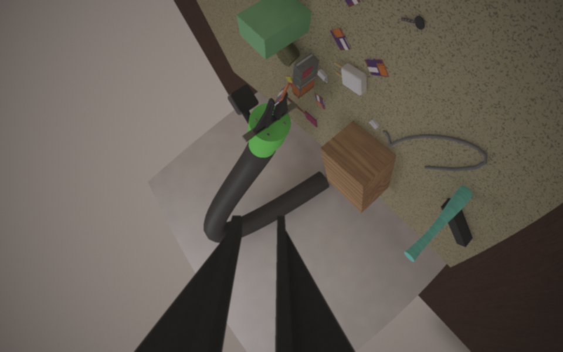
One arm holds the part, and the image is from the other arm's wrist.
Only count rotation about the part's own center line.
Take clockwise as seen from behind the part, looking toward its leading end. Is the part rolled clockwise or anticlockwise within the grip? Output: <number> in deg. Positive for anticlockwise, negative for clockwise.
-29
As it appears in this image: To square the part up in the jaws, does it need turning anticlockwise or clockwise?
Clockwise
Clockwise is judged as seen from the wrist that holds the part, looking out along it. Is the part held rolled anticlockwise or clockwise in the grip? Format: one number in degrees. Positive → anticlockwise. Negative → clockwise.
-29
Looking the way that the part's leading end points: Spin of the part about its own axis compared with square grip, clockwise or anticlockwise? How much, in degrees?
29 deg clockwise
